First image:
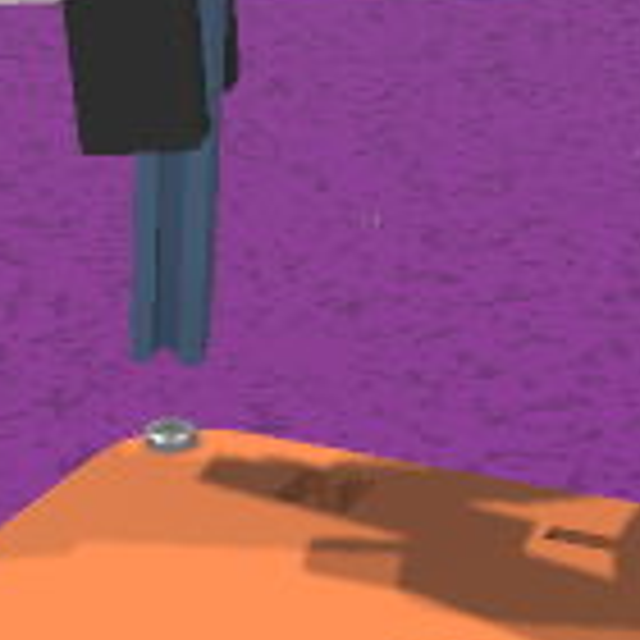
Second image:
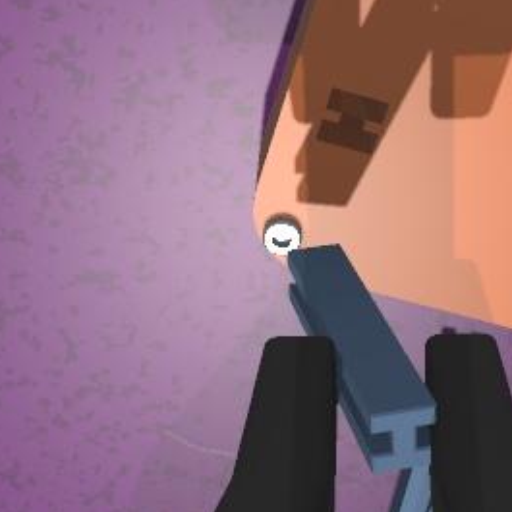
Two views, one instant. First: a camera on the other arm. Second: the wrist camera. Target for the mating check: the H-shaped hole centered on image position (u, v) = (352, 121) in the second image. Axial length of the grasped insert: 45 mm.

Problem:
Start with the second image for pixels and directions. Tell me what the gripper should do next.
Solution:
Swing the grasped insert's rear end 13° left and 6° away from the camera, pivoting on its leading end. Twist it 19° clockwise, as seen from its rear end. Shift the grasped insert 5.3 mm right and 16.3 mm towards the camera. Then slide it straight in.
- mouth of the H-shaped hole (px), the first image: (324,490)
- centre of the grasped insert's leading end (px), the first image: (171,344)
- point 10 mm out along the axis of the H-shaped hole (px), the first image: (323,397)
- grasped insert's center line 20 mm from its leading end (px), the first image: (177,174)
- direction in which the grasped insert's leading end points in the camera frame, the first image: [-0.01, 0.75, 0.66]
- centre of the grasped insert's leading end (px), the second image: (313,270)
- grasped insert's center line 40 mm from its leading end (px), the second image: (392,417)
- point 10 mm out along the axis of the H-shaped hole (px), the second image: (353,152)
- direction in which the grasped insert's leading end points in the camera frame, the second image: [-0.25, -0.32, 0.91]
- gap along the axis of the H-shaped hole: 12.8 mm
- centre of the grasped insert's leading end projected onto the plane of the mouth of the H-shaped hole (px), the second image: (314,225)
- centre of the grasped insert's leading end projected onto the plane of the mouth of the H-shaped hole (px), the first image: (175,461)
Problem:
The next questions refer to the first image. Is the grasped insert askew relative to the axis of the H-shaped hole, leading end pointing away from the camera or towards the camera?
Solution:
away
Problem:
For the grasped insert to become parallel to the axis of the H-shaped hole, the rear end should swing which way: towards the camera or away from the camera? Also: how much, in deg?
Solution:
away, 14°
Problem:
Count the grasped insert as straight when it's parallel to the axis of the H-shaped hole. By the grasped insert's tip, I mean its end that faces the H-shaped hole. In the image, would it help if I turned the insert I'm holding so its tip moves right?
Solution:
Yes
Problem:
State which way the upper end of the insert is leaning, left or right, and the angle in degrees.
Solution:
Right, 3 degrees
